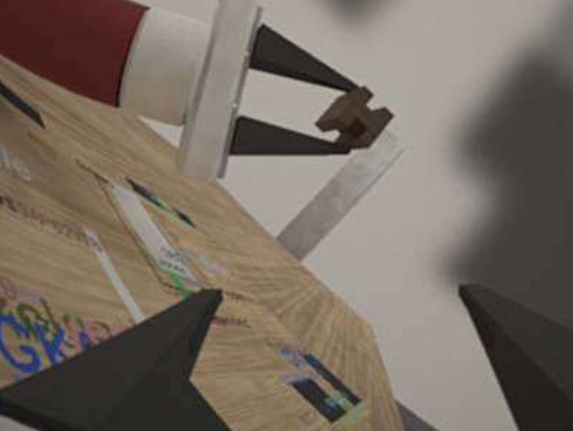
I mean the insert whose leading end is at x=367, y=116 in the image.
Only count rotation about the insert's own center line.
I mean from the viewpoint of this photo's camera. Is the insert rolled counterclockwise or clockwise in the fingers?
clockwise
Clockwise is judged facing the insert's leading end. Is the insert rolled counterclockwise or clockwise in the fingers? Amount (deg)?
clockwise, 30 degrees
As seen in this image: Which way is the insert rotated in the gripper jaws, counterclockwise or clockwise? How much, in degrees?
clockwise, 30 degrees
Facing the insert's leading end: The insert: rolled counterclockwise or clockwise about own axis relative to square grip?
clockwise
